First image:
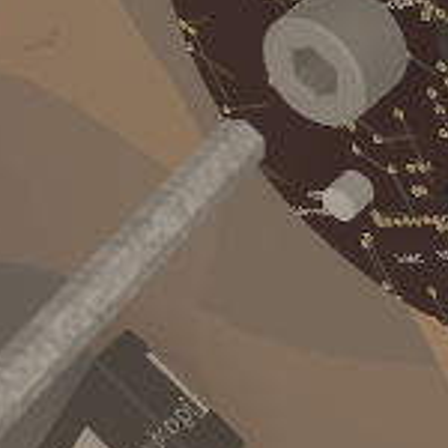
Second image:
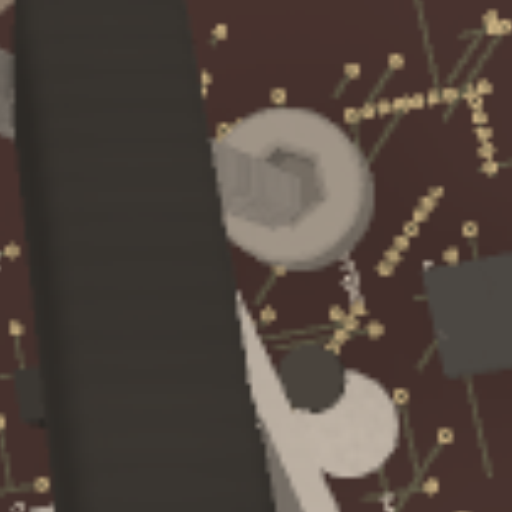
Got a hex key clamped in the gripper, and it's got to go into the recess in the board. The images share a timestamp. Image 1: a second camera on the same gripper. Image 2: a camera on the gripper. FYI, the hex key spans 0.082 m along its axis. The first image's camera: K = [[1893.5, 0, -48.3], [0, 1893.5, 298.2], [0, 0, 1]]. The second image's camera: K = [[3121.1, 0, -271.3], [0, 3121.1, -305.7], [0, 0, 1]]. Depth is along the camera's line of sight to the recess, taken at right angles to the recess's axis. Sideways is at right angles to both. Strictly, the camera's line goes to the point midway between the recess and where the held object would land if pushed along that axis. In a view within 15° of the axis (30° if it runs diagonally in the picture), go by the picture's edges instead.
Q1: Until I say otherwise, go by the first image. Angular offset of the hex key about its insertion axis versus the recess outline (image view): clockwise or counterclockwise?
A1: clockwise
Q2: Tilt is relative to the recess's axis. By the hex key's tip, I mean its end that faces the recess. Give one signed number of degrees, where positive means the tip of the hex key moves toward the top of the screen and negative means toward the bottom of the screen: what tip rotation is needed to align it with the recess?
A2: -5
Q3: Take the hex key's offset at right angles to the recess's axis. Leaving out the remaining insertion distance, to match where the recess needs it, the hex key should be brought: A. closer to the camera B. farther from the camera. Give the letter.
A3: B
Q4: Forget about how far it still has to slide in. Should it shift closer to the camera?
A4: No
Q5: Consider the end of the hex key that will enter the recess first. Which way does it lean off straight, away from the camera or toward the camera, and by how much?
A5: Toward the camera, 2°
